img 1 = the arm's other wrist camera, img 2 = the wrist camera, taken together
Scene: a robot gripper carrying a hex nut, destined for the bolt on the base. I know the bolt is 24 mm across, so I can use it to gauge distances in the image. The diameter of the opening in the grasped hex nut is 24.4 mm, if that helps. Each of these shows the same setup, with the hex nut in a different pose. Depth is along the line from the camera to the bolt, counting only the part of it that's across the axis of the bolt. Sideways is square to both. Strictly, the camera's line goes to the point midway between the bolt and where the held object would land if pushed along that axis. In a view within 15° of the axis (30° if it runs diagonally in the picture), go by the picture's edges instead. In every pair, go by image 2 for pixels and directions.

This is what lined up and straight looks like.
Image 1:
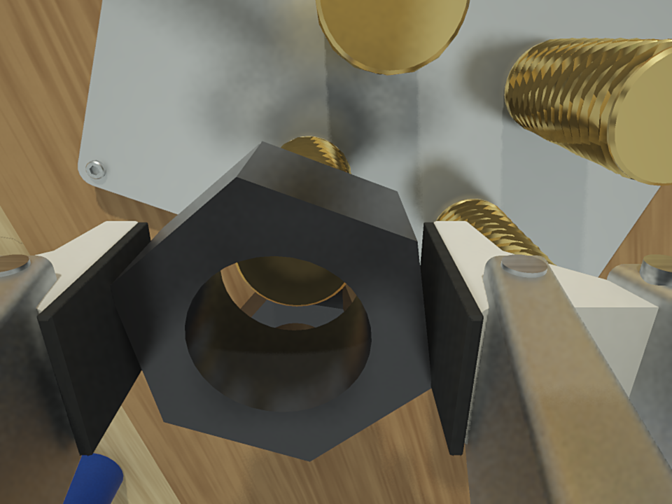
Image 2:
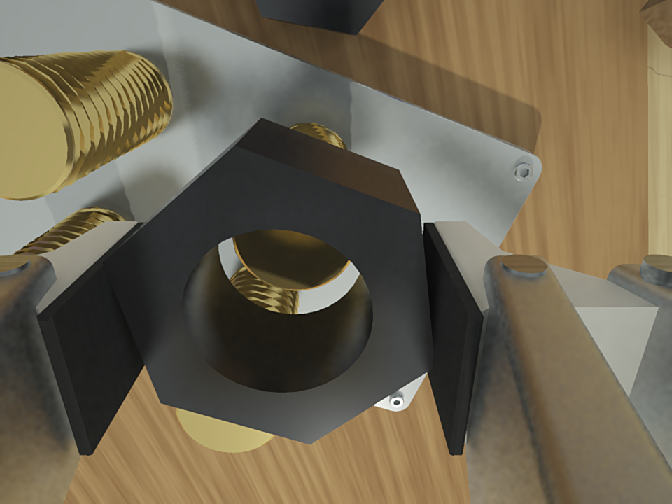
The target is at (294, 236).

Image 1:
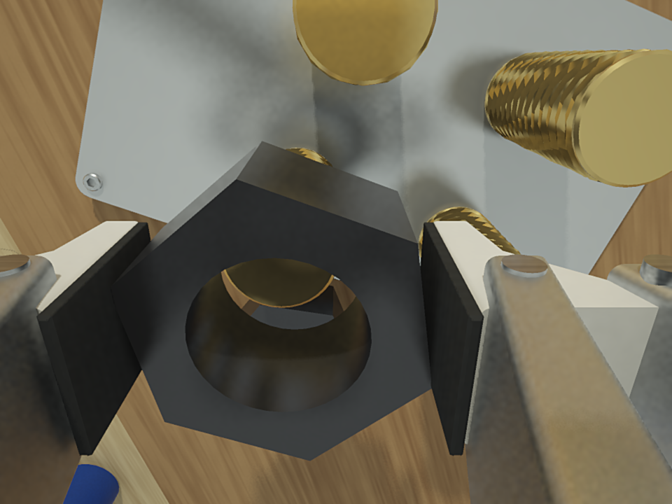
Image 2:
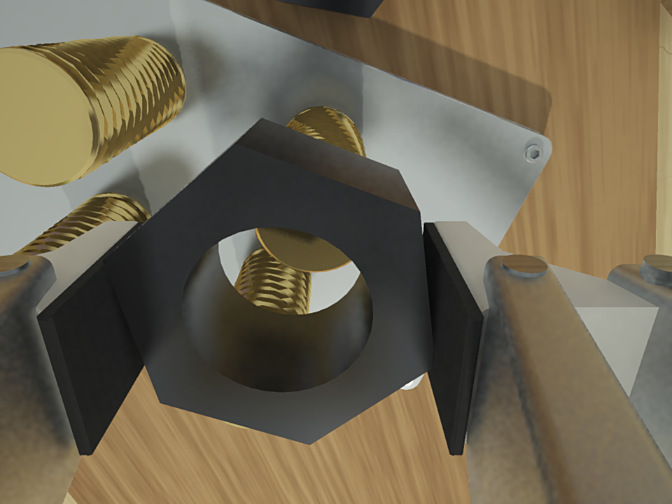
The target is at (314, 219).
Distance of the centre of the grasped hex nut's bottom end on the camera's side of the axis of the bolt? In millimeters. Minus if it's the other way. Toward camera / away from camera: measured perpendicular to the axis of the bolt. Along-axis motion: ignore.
-2.3
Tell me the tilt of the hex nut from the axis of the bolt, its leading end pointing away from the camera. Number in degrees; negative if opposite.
3
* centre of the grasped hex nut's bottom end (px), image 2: (291, 252)
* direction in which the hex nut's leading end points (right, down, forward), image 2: [0.00, -0.40, 0.92]

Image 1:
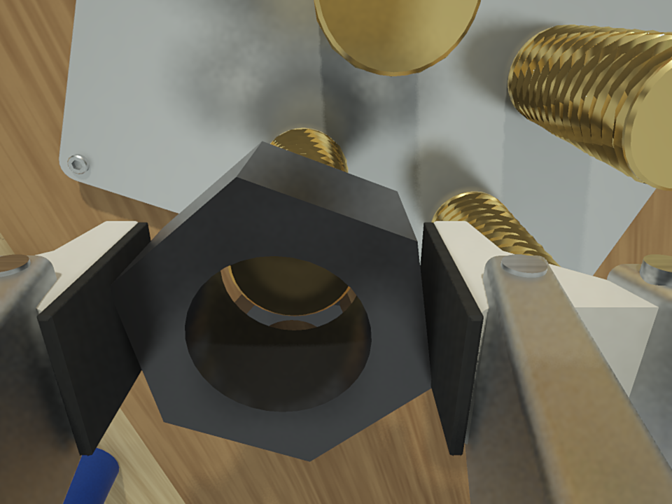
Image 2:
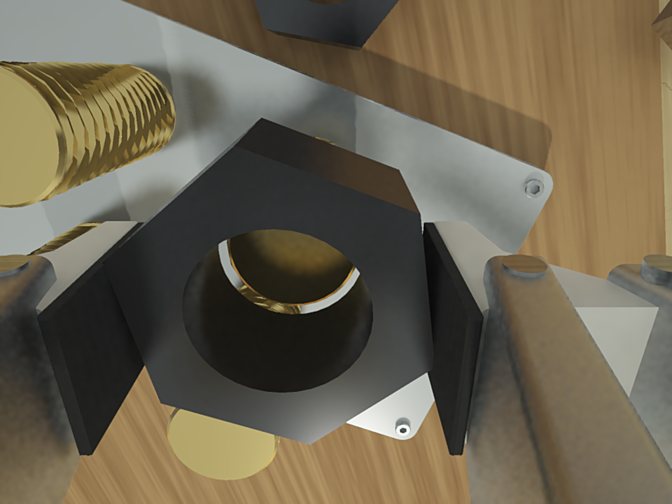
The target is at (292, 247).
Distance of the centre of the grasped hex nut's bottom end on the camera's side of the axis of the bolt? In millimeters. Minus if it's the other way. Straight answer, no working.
0.0
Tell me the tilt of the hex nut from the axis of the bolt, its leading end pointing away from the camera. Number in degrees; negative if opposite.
-3
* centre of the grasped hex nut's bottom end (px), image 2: (291, 251)
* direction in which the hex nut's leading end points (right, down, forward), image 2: [0.00, -0.41, 0.91]

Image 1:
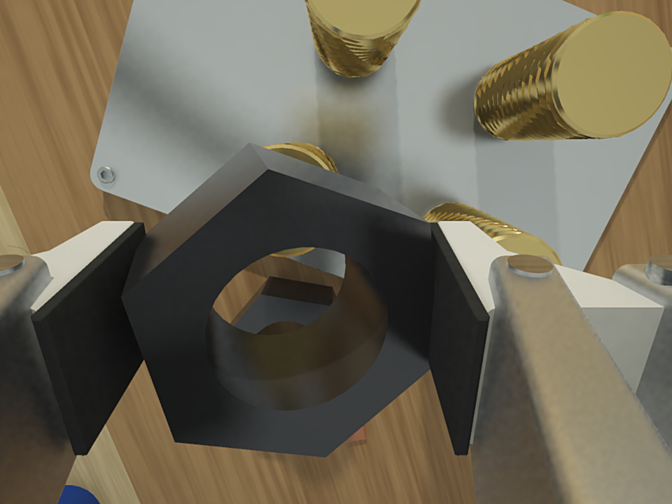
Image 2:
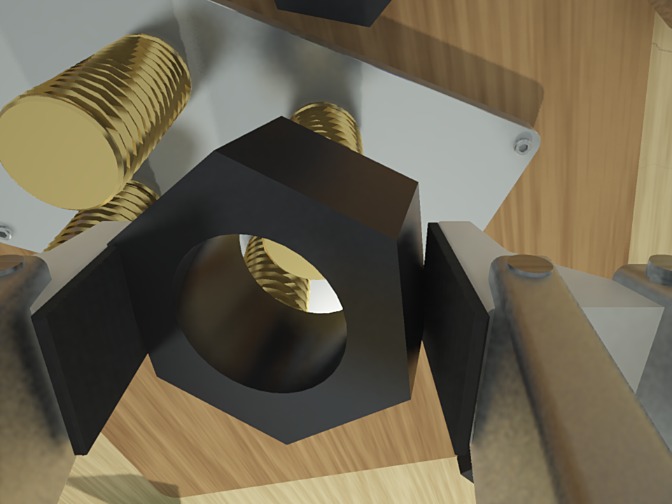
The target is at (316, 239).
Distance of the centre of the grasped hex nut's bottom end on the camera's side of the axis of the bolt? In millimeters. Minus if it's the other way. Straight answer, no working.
9.6
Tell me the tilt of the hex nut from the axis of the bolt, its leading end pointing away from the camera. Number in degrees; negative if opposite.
7
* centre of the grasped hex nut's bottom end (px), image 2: (306, 251)
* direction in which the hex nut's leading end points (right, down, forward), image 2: [0.27, -0.44, 0.86]

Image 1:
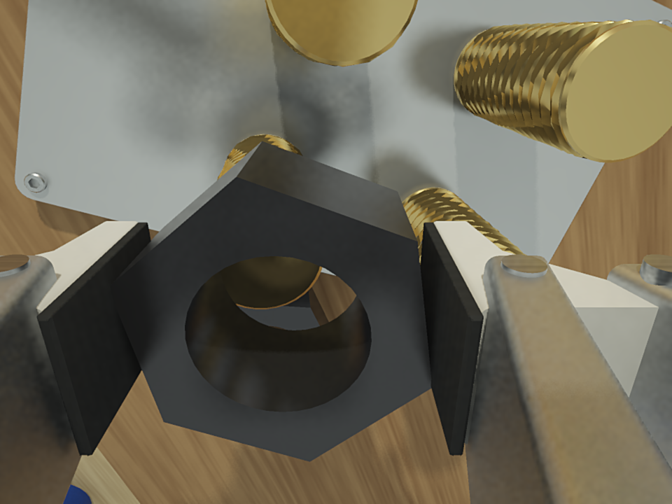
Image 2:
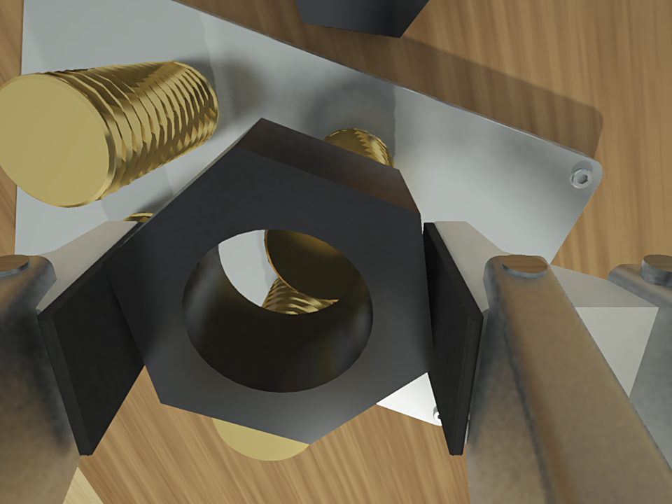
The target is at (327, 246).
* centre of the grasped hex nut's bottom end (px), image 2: (291, 251)
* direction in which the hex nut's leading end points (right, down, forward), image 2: [0.00, -0.41, 0.91]

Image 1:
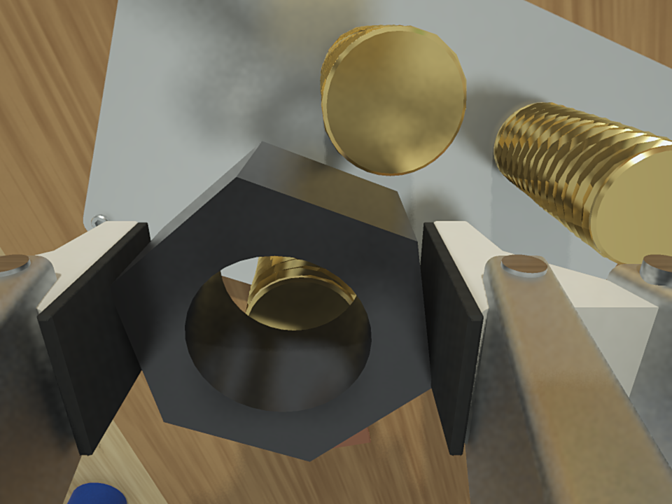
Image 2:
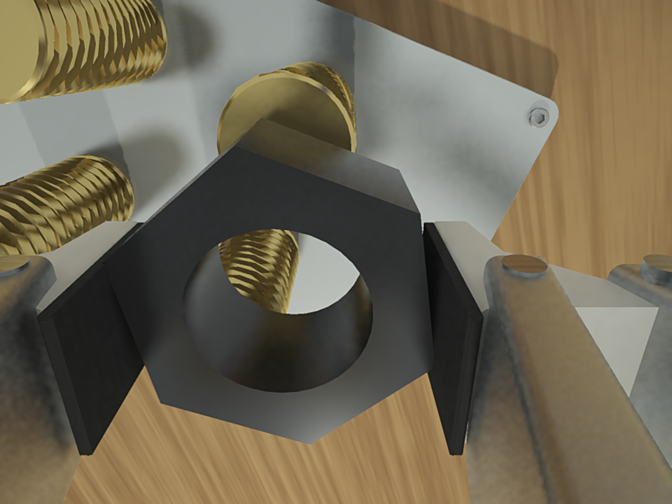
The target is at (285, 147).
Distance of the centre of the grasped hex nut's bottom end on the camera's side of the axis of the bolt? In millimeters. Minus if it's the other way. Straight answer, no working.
-14.5
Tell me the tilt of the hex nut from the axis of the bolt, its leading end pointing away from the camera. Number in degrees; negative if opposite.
0
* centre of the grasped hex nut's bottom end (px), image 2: (291, 251)
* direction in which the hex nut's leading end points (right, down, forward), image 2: [0.00, -0.41, 0.91]
